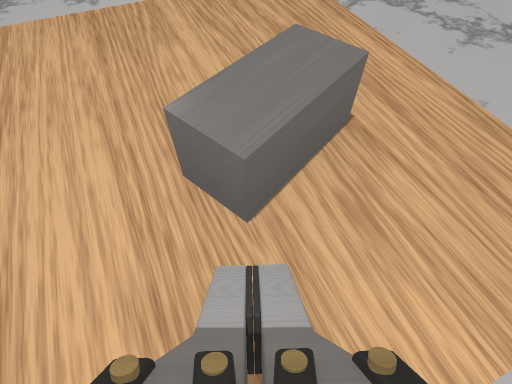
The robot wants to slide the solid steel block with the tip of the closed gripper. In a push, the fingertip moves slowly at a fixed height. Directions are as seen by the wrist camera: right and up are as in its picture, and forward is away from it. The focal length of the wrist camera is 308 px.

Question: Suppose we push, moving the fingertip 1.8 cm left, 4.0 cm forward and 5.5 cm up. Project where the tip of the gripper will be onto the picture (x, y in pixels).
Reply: (212, 132)

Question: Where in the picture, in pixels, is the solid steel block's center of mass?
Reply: (273, 115)

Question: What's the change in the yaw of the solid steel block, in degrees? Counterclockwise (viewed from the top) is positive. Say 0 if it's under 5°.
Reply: -23
